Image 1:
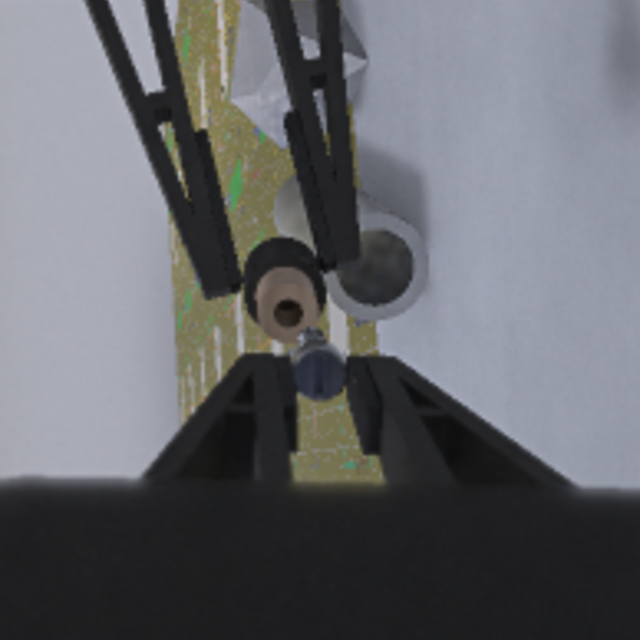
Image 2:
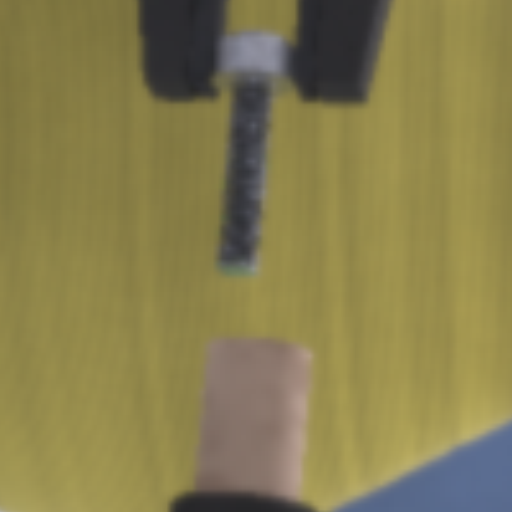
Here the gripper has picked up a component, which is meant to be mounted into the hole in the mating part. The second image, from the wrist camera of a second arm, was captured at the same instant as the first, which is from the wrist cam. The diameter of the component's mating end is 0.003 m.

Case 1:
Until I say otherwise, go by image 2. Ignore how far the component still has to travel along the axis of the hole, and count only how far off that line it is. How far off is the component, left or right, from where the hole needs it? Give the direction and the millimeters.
2.0 mm left
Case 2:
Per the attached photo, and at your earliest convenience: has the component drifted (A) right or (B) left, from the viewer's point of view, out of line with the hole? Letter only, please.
B
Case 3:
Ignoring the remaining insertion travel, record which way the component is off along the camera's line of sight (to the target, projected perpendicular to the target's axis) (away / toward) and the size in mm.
Away, 1.9 mm
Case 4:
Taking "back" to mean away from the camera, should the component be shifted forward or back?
forward
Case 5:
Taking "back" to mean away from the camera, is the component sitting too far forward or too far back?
too far back
